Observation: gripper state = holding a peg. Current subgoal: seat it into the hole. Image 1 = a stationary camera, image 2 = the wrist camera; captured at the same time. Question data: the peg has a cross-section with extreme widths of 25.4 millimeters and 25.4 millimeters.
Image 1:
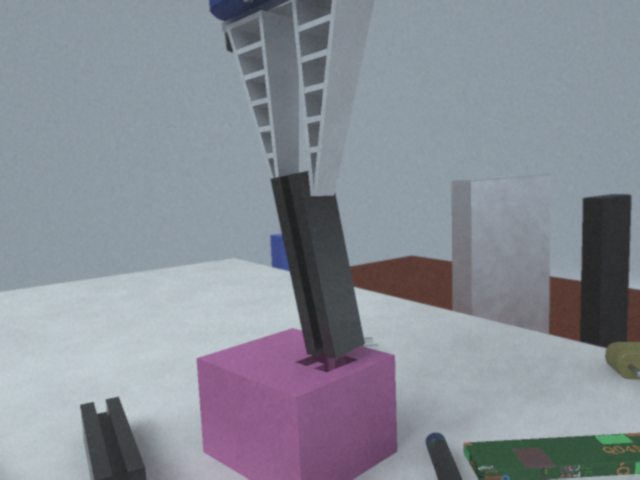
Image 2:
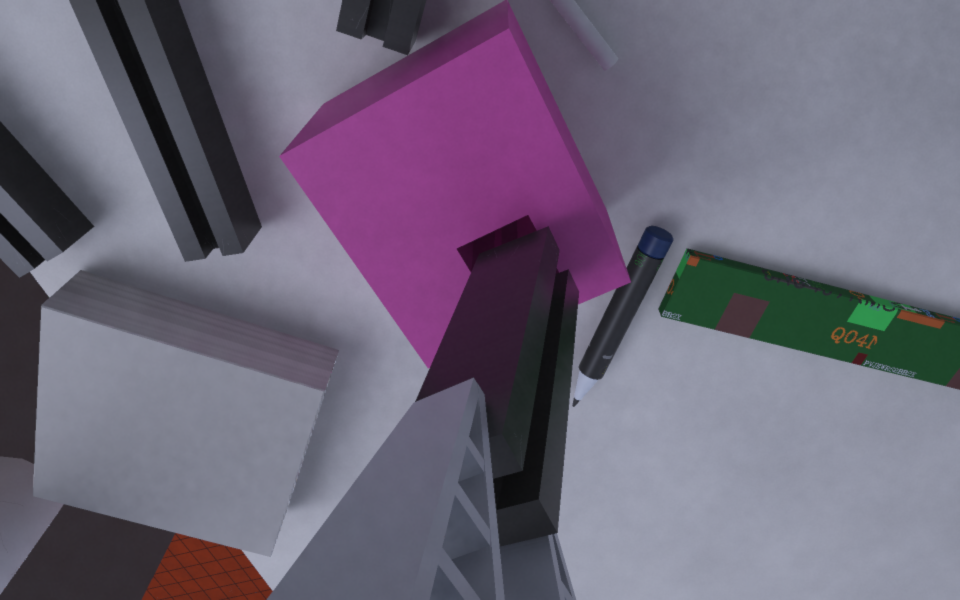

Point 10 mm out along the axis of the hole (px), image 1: (325, 344)
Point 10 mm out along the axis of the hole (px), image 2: (510, 277)
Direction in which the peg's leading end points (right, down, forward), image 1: [0.20, 0.97, 0.11]
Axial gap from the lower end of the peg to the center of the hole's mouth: 6.5 mm
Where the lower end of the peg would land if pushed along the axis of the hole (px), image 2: (528, 263)
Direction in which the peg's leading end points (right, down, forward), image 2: [0.17, -0.45, 0.88]
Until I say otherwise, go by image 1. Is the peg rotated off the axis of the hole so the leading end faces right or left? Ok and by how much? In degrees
9° right
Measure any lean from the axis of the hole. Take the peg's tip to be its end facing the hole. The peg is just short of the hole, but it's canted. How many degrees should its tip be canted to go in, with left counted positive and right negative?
+9°
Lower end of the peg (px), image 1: (335, 349)
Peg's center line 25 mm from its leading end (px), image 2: (520, 306)
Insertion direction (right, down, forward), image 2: [0.03, -0.51, 0.86]
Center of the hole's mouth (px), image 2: (509, 263)
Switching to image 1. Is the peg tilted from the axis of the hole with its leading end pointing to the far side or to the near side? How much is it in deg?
1° to the near side
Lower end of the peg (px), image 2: (529, 272)
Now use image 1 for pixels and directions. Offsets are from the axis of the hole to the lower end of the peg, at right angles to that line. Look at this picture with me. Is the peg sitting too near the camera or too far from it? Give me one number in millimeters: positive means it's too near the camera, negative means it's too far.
-1.9 mm
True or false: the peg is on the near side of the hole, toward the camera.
False
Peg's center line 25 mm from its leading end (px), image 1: (327, 309)
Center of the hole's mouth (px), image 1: (326, 360)
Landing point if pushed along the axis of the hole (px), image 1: (336, 359)
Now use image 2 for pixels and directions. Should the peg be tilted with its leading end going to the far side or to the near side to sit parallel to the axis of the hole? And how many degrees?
4° to the near side
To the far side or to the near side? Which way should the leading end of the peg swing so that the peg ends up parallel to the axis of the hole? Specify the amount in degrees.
4° to the near side
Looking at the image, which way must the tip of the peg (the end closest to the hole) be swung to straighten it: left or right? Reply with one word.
left
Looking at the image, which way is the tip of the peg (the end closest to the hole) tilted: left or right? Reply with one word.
right
